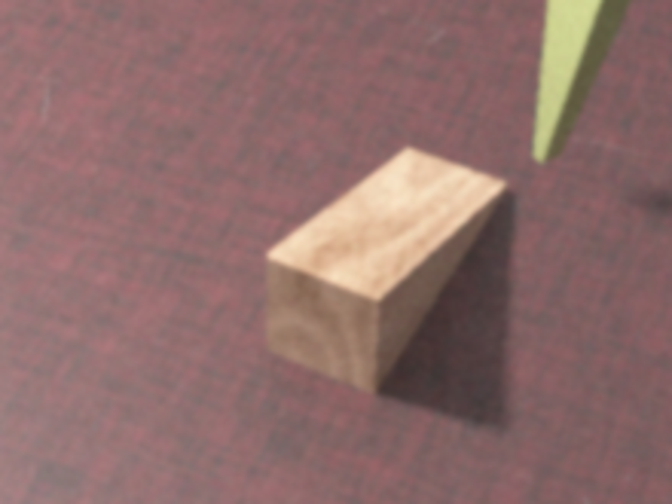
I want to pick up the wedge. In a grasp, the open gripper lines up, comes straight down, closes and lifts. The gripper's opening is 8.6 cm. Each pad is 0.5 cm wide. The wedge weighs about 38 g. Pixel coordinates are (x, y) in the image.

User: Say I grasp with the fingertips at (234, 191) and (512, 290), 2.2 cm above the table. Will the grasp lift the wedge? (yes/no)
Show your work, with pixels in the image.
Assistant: Way in: clear.
The fingers overlap it by 0.5 cm from their tips.
Width at the pads: 3.2 cm
Once gripped, the pads press on it head-on.
Weight: about 38 g
Center of mass: (373, 264), 0.1 cm horizontally from the middle of where it's gripped
The pads can hold that.
Answer: yes
